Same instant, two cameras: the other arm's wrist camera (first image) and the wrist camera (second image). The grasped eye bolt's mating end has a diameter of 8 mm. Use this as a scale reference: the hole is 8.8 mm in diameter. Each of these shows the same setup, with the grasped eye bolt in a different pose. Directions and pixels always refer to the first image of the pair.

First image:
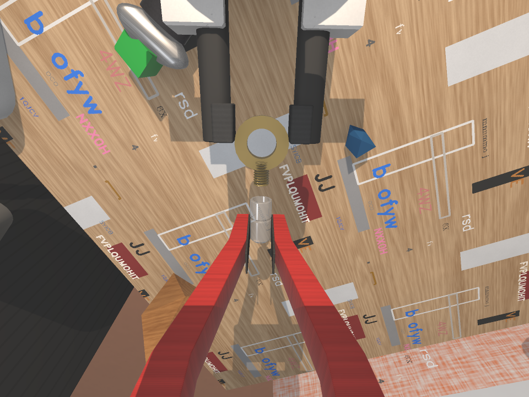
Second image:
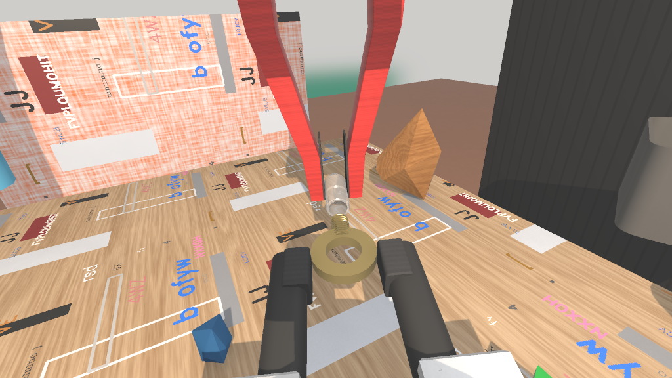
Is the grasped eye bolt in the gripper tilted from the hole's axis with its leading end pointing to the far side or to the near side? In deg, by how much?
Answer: 0°
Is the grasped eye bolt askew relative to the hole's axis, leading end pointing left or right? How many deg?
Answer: 0°

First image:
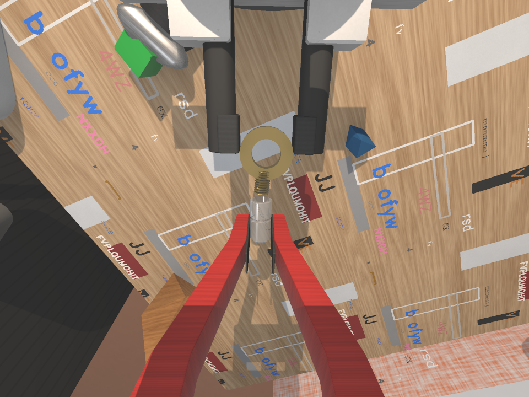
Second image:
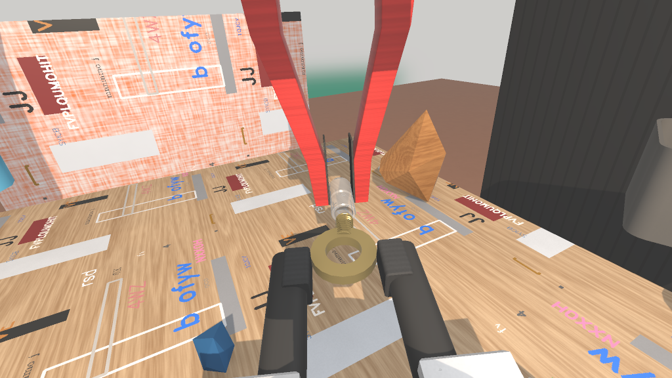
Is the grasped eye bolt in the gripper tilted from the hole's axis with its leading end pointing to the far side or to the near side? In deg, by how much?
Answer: Near side, 1°
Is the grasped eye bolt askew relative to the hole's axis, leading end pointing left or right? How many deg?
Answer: Left, 6°
